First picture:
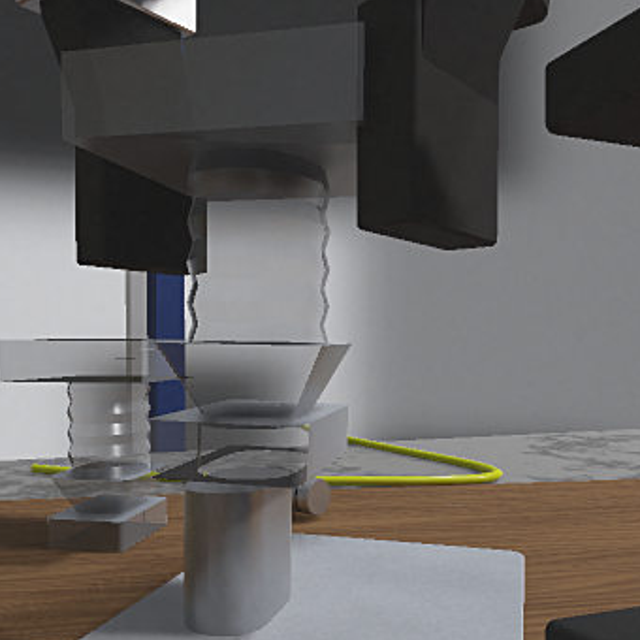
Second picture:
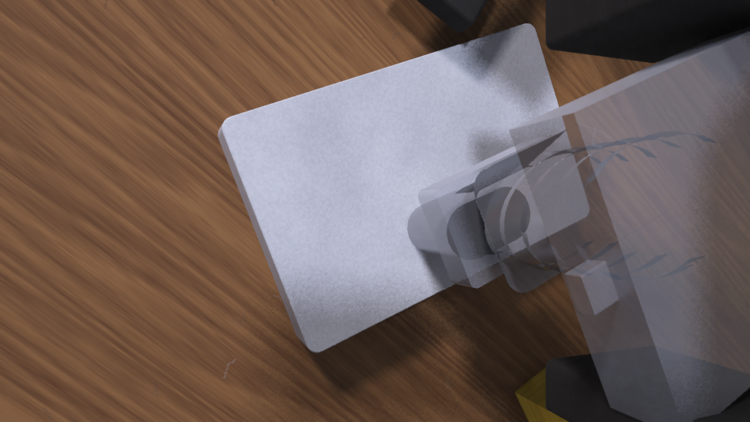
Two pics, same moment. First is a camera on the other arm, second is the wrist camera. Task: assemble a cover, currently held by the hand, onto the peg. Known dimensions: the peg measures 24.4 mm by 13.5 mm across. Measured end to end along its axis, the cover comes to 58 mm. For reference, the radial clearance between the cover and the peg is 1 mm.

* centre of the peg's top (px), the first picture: (239, 478)
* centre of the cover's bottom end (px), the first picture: (258, 463)
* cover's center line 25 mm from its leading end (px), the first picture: (260, 309)
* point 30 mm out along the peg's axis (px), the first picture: (238, 295)
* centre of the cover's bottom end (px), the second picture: (492, 209)
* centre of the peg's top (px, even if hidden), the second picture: (489, 222)
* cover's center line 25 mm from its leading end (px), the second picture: (569, 207)
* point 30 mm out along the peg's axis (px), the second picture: (582, 227)
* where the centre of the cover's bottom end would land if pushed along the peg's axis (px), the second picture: (485, 209)
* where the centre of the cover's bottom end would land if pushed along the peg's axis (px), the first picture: (258, 480)

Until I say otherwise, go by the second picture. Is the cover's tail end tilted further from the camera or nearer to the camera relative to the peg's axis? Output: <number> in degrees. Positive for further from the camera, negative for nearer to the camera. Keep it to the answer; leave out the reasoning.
0

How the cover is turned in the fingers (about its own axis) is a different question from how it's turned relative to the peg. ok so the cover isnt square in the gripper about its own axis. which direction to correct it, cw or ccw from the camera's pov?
cw

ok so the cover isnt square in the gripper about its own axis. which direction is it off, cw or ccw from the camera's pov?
ccw

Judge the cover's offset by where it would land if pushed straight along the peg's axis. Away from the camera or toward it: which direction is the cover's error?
Toward the camera.

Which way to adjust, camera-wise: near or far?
Far.

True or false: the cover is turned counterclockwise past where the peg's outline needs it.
True

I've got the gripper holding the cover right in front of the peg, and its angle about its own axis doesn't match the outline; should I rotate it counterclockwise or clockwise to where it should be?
Rotate it 2° clockwise.

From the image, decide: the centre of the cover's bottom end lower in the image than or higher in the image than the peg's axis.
higher

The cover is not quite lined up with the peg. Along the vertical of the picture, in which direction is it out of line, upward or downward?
Upward

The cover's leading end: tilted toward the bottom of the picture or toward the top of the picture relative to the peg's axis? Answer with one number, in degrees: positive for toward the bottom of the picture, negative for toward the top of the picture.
+1

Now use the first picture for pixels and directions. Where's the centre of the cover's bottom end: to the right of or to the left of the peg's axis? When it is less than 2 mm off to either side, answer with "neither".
right

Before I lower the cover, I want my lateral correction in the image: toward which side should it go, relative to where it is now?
The left.

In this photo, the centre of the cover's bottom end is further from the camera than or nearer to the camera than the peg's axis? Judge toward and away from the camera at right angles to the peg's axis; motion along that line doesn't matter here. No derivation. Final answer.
nearer

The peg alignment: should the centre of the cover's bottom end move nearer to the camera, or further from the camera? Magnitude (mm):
1.3 mm further
